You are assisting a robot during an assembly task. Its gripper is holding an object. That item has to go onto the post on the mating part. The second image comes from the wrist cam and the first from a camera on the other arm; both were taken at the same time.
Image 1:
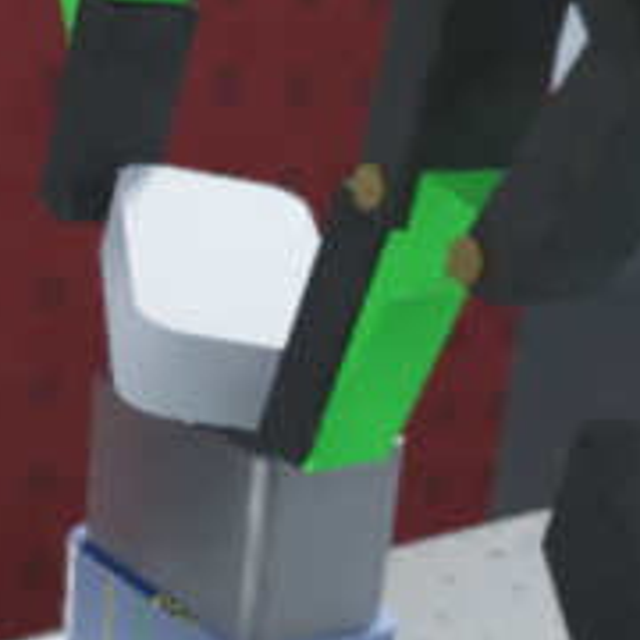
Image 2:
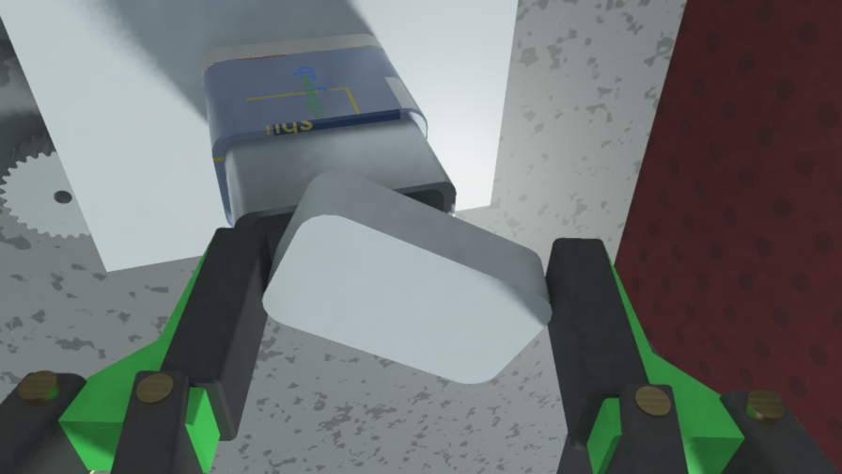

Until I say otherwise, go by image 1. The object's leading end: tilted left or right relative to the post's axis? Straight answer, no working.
left
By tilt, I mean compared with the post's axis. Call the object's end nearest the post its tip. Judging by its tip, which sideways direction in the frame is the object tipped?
Left
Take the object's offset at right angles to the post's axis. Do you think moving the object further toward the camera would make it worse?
No
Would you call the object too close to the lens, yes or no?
No
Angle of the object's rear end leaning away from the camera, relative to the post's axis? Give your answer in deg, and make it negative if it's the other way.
-15
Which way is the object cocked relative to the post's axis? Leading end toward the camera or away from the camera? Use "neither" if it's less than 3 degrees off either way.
away
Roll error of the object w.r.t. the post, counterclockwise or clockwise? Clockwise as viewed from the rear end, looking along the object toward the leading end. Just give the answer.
clockwise
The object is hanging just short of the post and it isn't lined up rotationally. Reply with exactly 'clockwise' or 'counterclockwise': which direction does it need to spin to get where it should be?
counterclockwise
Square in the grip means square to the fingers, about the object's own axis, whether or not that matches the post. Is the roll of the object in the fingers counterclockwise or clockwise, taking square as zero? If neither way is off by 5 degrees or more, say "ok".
clockwise
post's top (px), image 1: (240, 404)
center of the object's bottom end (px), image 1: (206, 329)
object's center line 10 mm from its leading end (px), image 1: (225, 265)
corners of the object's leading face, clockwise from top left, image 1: (99, 234), (277, 265), (335, 444), (116, 411)
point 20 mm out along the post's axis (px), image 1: (253, 255)
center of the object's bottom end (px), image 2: (409, 262)
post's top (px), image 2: (352, 243)
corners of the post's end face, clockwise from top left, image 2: (230, 215), (457, 179), (450, 265), (250, 305)
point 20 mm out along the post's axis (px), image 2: (378, 317)
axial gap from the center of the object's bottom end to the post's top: 7.9 mm
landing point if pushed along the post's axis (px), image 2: (398, 236)
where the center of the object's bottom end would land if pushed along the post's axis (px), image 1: (202, 385)
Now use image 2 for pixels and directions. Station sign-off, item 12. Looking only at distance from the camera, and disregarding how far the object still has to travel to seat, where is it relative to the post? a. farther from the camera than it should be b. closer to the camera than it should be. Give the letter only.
a
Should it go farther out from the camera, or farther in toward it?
Farther in toward the camera, 2.7 mm.
